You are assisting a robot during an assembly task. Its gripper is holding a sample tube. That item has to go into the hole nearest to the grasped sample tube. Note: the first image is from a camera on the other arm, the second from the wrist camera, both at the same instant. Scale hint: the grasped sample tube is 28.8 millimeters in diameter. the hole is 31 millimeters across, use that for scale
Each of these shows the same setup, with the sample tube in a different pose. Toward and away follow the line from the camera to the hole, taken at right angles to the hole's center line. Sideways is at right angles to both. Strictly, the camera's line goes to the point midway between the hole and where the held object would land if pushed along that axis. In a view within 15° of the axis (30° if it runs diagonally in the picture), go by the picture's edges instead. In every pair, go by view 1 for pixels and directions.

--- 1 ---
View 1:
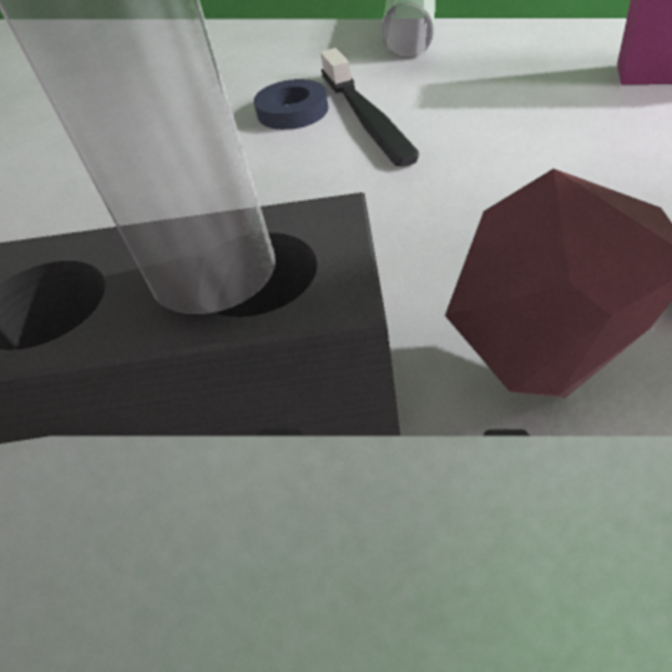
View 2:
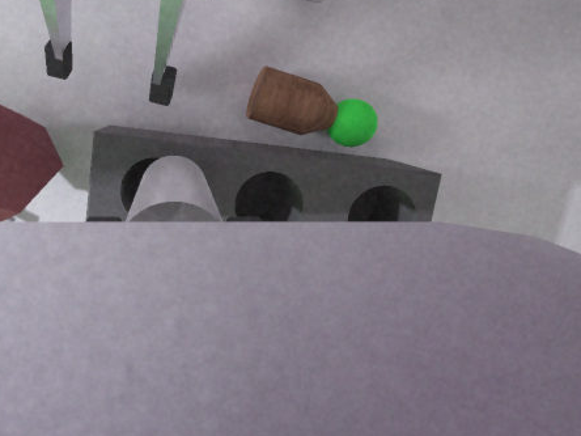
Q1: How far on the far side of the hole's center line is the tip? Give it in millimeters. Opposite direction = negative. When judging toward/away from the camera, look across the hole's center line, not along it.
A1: -1.4

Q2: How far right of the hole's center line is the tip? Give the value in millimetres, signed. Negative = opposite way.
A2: -8.7

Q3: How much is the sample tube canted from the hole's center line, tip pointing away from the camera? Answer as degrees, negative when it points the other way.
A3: 0
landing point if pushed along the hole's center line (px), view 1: (220, 286)
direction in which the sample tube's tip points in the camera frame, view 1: [0.08, 0.63, 0.78]

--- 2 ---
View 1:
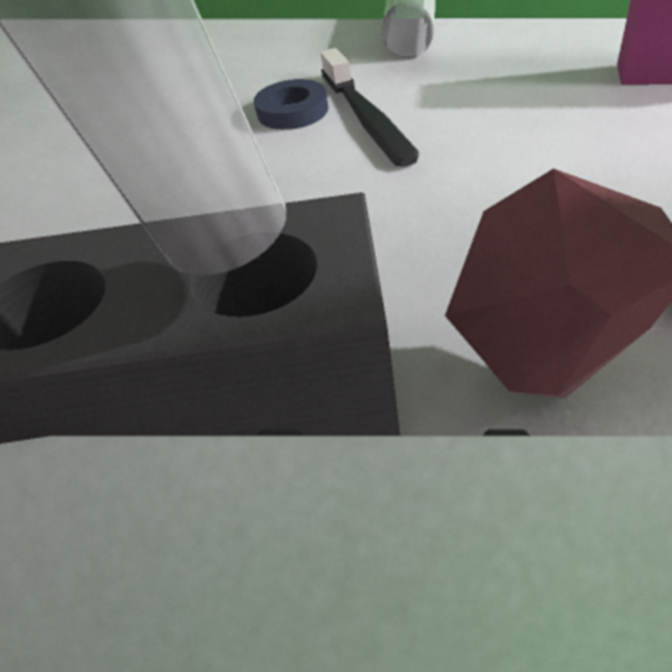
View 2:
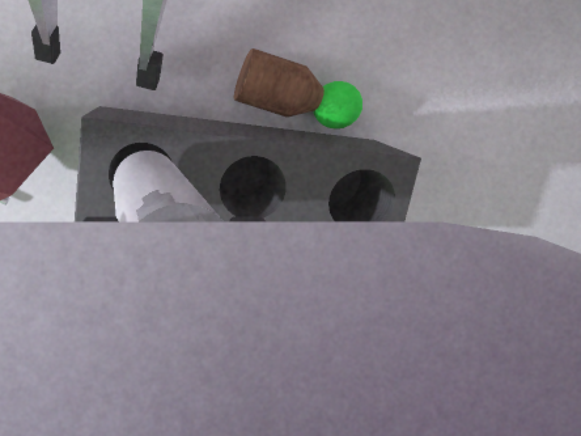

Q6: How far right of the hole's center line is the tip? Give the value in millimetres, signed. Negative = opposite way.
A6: -2.8

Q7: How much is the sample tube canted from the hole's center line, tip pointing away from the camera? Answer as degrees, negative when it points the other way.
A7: 2
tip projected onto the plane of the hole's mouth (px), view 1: (242, 273)
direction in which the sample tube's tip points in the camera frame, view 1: [0.21, 0.55, 0.81]

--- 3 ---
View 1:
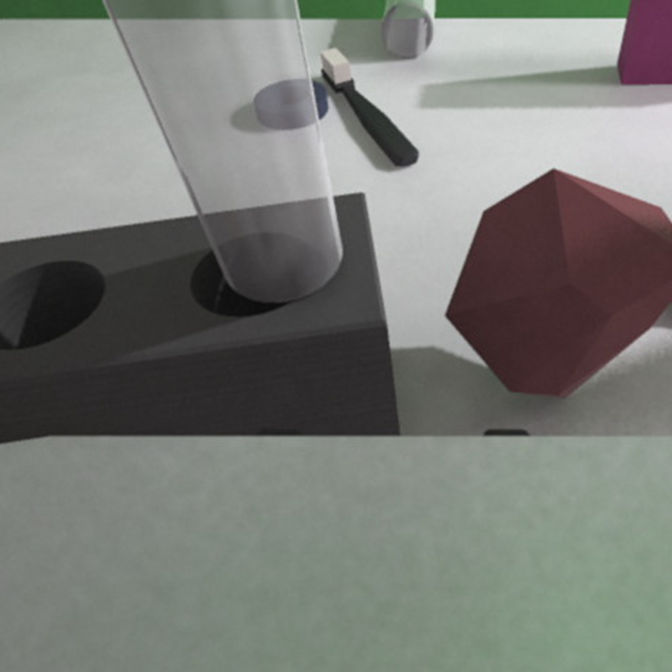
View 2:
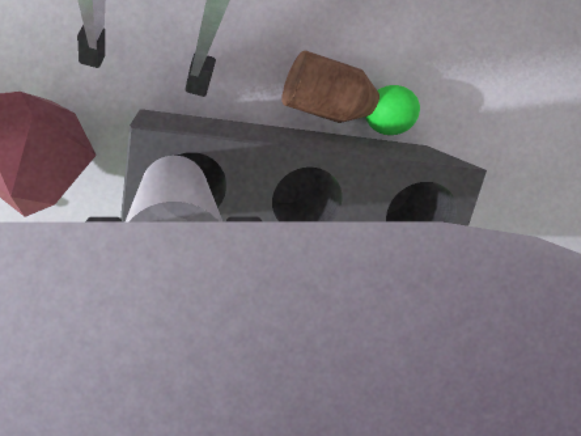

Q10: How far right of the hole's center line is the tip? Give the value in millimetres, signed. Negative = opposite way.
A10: 7.6

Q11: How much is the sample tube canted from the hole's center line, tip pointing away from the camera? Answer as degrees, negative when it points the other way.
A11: 6
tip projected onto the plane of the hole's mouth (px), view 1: (285, 264)
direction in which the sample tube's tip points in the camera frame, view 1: [0.06, 0.54, 0.84]
